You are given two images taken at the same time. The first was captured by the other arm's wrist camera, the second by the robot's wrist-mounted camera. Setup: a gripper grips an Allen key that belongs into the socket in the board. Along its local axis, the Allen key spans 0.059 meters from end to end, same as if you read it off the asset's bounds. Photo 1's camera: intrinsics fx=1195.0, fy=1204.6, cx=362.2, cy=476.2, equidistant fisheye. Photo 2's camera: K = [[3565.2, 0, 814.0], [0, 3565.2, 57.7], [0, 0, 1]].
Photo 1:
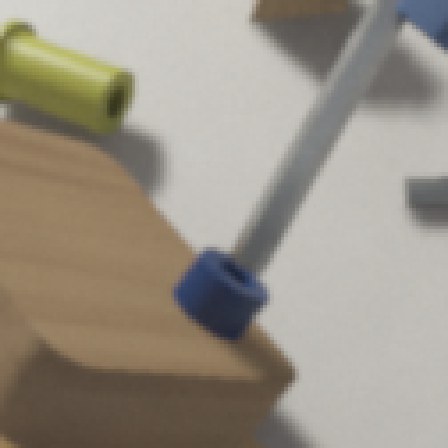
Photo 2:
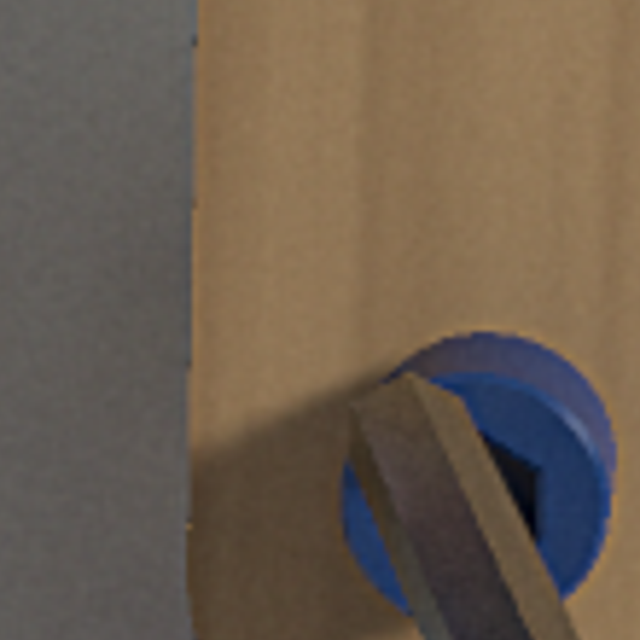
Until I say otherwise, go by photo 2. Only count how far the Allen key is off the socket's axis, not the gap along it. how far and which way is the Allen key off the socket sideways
4.3 mm left

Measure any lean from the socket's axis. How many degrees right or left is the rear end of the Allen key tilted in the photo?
18° right.

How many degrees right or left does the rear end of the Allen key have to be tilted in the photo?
18° left.

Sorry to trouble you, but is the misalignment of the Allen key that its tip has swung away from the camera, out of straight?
No

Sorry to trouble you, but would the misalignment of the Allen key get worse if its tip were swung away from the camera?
No

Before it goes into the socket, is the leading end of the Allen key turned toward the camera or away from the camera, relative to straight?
toward

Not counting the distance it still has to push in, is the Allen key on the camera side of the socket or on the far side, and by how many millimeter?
On the camera side, 3.8 mm.
